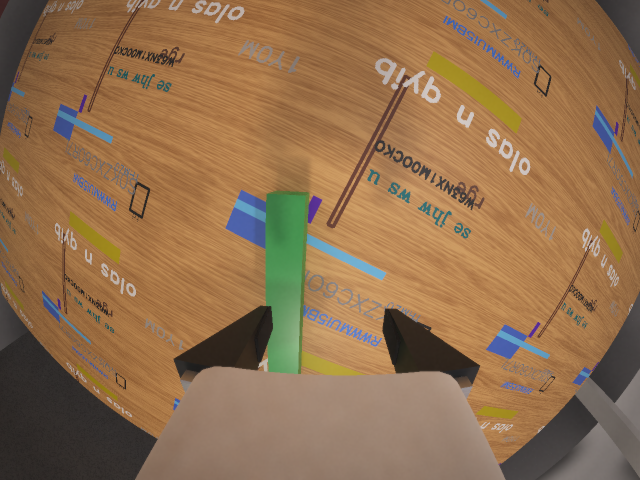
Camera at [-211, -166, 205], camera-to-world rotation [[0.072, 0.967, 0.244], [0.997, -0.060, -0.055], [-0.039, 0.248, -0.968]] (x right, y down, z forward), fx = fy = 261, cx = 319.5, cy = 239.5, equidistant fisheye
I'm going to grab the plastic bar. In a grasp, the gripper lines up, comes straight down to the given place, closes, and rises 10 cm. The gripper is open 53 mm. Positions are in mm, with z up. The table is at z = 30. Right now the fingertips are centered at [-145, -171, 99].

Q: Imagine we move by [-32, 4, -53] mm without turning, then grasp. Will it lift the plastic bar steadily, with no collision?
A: No

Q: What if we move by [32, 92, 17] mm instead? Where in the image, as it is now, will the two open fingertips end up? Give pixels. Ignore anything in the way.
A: [459, 373] and [532, 357]

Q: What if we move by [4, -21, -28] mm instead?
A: [248, 298] and [337, 302]

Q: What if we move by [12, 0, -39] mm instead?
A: [287, 301] and [371, 303]

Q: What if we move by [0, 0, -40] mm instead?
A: [285, 283] and [371, 285]
